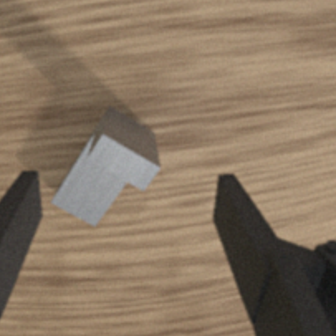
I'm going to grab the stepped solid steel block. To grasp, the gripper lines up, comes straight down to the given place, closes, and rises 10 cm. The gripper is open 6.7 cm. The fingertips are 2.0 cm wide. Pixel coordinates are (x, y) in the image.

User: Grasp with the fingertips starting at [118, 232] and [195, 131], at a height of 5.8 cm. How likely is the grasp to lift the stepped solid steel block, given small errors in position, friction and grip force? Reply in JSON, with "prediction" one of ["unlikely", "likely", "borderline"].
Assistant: {"prediction": "unlikely"}
